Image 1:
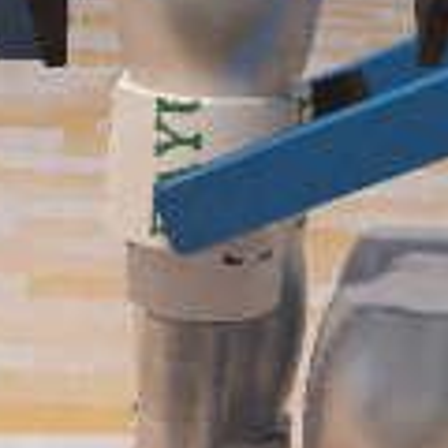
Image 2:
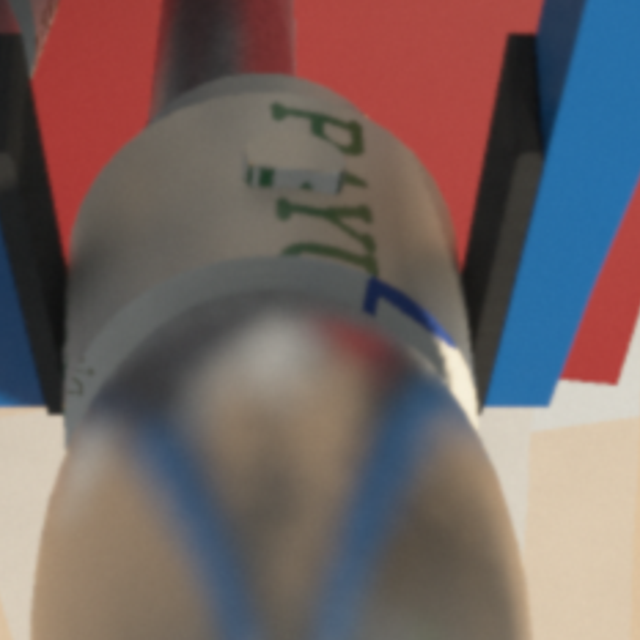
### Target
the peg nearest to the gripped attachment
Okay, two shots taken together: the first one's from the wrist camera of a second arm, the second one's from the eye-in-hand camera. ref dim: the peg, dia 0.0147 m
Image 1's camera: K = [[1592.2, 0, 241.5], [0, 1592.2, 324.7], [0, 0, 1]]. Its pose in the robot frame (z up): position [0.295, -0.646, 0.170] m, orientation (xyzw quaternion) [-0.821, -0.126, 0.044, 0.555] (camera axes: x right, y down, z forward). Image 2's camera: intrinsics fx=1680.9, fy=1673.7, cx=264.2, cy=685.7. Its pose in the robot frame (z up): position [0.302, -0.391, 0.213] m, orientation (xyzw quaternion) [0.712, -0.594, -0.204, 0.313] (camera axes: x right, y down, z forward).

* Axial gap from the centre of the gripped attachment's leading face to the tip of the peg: 4.1 mm
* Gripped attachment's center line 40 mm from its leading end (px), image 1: x=215, y=45
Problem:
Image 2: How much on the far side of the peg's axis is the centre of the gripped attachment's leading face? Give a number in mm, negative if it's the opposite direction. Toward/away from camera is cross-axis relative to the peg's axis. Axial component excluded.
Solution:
-2.2
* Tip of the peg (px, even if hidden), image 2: x=219, y=208
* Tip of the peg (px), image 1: x=188, y=312
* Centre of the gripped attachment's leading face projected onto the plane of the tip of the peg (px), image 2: x=259, y=187
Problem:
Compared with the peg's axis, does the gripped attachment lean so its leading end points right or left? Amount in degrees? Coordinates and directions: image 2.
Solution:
Left, 1.5°
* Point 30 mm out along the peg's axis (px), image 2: x=211, y=391
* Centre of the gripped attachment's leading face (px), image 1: x=202, y=295
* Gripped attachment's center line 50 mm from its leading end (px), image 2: x=277, y=579
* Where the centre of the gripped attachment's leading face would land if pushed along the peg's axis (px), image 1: x=200, y=320
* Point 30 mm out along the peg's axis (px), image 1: x=202, y=130
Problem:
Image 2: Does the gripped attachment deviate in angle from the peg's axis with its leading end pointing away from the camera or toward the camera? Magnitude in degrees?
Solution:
Toward, 1.2°
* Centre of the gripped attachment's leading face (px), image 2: x=259, y=208
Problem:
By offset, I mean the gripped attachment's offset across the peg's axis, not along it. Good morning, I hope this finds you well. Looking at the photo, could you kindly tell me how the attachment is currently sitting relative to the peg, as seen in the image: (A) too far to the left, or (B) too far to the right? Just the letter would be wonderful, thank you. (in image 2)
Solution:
B
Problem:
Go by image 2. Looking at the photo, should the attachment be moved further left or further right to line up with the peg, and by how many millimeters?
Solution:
Further left, 3.6 mm
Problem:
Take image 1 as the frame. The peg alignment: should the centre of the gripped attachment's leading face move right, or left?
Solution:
Left
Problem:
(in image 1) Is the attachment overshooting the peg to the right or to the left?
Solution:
right
